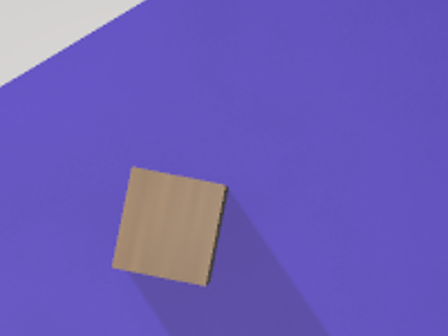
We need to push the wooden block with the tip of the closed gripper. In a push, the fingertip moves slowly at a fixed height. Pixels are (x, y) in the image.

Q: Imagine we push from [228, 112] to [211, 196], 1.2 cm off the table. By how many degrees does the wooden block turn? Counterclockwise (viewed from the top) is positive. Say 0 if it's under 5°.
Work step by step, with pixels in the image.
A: In the image, it goes mostly down.
The center of mass is at [172, 226].
The push's line passes right of the center of mass.
Pushing down, right of the center of mass, turns it clockwise.
Answer: -34
